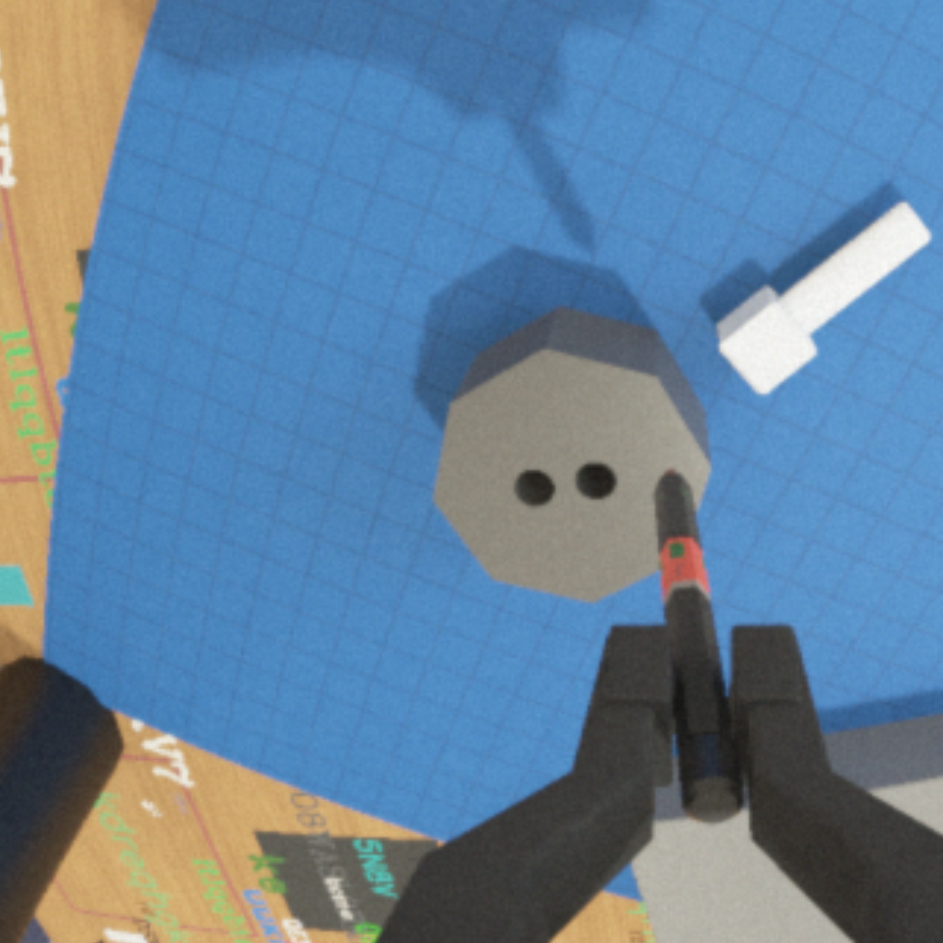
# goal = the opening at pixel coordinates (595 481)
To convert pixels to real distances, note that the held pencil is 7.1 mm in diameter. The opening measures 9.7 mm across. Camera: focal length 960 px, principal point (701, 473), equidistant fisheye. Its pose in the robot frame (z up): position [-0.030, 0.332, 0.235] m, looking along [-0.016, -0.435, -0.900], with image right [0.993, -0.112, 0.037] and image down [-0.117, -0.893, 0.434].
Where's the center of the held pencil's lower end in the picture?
(669, 468)

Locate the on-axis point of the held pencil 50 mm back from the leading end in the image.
(686, 596)

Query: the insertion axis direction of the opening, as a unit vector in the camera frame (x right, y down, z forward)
[-0.04, -0.43, 0.90]

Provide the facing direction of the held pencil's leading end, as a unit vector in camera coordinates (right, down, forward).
[-0.08, -0.39, 0.92]

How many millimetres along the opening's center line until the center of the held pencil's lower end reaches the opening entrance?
29 mm

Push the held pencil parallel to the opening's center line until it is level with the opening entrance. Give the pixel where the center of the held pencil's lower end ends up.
(668, 412)

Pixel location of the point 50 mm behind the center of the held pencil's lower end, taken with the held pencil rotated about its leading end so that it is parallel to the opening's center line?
(672, 610)

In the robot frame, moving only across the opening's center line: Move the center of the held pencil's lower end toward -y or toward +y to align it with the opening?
-y

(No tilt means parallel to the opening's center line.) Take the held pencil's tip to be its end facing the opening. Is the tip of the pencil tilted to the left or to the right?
The tip is tilted to the left.

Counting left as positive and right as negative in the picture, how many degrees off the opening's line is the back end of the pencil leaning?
-2°

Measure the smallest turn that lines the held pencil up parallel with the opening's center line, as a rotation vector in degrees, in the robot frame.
[2, -3, 0]

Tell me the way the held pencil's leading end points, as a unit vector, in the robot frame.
[-0.05, -0.04, -1.00]

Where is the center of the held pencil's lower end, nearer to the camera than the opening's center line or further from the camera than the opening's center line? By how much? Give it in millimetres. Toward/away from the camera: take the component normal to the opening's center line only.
nearer, 18 mm

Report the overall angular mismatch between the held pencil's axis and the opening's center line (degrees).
4°
